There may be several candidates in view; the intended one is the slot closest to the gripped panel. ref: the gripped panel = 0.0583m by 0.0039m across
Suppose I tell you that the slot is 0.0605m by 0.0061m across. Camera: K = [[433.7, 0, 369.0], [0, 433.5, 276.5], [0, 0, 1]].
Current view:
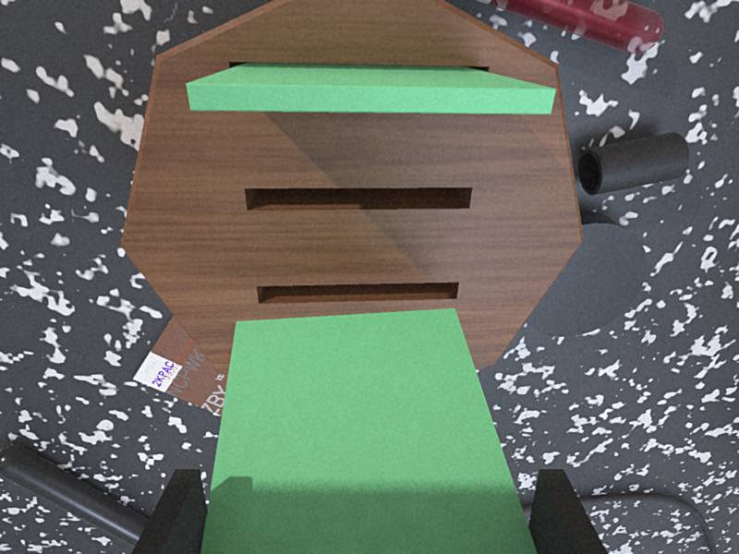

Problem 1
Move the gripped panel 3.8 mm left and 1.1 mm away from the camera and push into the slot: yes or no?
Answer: No. That move goes the wrong way. Swing the gripped panel's rear end 14° towards the camera, pivoting on its leading end. Shift the gripped panel 3.8 mm right and 1.1 mm away from the camera. Then push it straight in.

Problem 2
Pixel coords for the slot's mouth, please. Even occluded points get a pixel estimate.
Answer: [359, 292]

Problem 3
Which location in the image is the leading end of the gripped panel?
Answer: [348, 319]

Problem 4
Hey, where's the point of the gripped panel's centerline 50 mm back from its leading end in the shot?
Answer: [366, 521]

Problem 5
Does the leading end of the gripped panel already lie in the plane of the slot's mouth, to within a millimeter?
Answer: no

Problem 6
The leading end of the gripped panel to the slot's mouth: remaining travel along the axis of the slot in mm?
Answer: 14.7 mm

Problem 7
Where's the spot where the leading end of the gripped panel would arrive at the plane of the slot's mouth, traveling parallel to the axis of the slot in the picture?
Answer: [346, 290]
